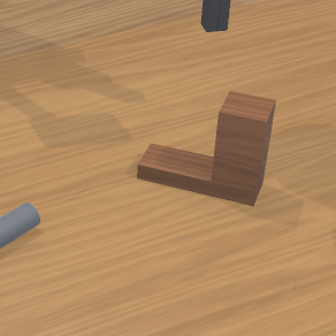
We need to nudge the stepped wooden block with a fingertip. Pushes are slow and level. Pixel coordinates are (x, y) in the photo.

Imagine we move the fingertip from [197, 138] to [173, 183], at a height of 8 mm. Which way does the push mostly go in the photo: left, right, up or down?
down

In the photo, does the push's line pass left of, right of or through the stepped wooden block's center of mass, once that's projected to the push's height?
Left of it

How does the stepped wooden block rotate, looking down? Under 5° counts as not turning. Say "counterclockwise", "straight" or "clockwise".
counterclockwise
